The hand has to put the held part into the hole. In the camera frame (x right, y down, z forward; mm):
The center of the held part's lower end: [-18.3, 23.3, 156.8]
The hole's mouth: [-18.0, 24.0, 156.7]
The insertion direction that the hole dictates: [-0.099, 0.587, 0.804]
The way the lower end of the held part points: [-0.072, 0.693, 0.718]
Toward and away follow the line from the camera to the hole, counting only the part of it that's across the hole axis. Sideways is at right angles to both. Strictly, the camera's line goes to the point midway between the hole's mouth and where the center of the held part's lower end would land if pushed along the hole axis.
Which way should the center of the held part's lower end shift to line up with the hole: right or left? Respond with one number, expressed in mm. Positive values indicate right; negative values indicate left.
0
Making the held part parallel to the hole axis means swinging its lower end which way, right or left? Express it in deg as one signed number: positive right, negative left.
-1
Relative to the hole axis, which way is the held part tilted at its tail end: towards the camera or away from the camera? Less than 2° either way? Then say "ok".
away
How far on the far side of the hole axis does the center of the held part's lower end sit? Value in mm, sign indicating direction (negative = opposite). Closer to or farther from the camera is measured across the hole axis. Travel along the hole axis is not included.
1
